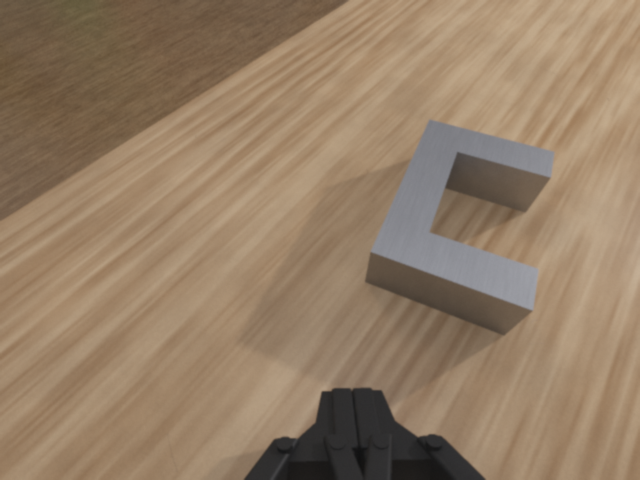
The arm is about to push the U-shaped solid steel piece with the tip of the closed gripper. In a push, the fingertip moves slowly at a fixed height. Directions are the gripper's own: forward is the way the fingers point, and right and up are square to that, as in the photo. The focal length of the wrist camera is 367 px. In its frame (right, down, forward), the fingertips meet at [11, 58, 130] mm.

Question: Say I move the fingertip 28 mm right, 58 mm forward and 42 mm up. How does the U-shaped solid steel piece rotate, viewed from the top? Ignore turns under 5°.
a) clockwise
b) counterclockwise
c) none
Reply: a
